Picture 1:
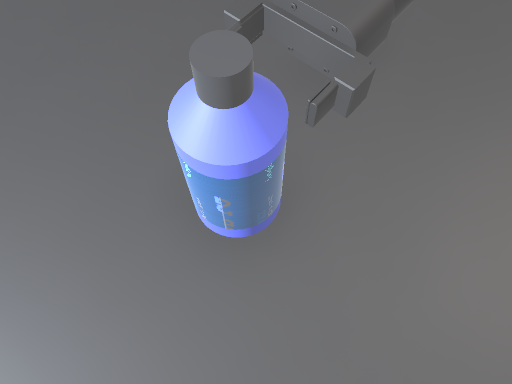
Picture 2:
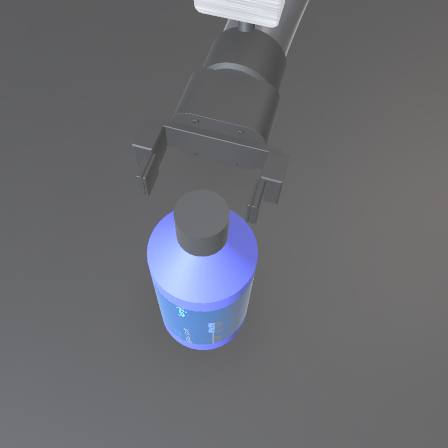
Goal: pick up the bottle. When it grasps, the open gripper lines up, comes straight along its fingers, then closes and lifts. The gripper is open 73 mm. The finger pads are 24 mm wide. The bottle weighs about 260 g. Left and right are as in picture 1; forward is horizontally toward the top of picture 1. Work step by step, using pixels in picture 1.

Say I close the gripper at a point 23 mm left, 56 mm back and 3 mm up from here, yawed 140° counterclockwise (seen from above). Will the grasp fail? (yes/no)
Open fingertips: [217, 103] and [233, 205]
Their height above the table: 64 mm
Way in: clear.
The fingers overlap it by 27 mm from their tips.
Width at the pads: 62 mm
Once gripped, the pads press on it about 5° from head-on.
Weight: about 260 g
Center of mass: [232, 155]
The pads can hold that.
Answer: no
